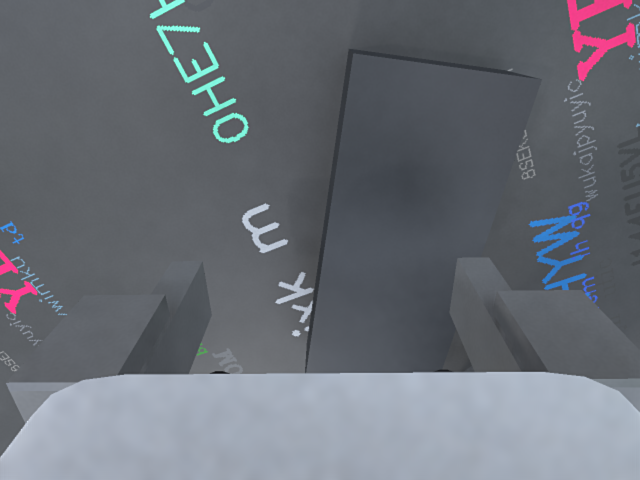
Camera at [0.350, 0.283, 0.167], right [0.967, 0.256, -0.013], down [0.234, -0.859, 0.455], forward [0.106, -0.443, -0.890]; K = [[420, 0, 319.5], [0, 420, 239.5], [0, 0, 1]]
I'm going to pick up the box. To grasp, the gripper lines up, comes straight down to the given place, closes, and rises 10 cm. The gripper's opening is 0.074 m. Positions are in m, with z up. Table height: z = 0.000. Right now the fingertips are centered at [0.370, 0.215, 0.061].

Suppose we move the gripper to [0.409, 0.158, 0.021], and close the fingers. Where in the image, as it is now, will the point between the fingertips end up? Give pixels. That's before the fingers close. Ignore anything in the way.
[378, 359]

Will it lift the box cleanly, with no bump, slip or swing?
Yes

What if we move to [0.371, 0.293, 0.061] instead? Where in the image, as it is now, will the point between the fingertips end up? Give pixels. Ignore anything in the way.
[430, 2]

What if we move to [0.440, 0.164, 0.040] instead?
[459, 394]
